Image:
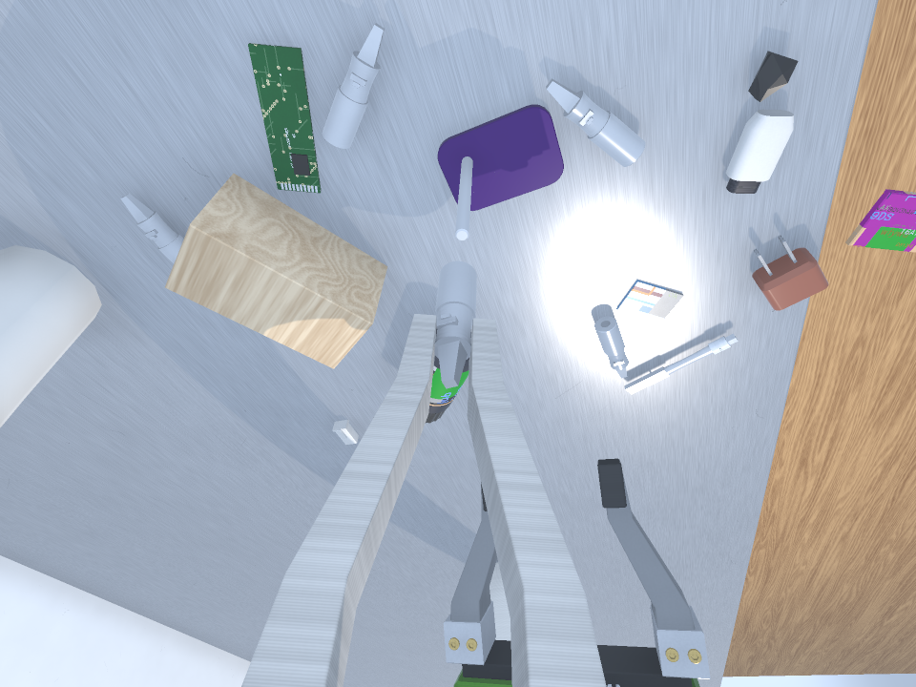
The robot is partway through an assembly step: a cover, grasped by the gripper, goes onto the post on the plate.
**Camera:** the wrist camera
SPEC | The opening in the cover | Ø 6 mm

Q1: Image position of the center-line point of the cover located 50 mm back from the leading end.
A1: (450, 374)
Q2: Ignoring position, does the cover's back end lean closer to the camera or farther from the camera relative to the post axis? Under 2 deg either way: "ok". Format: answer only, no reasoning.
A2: ok
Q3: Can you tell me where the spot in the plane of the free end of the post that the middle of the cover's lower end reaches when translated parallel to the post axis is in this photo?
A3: (460, 250)
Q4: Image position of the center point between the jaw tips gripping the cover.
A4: (453, 335)
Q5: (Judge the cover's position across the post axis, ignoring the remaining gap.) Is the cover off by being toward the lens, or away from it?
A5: Away from the lens, 7 mm.
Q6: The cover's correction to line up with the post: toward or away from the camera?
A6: Toward
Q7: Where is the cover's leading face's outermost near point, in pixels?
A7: (459, 260)
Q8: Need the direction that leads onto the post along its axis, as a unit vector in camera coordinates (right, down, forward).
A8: [0.04, -0.70, 0.71]
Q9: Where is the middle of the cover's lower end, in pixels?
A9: (458, 276)
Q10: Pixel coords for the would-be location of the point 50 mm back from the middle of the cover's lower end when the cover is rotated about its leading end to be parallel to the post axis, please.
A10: (451, 374)
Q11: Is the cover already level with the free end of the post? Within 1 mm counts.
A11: no
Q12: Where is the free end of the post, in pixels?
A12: (462, 235)
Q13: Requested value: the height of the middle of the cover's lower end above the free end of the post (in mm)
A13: 17 mm
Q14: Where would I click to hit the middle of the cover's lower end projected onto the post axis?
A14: (460, 261)
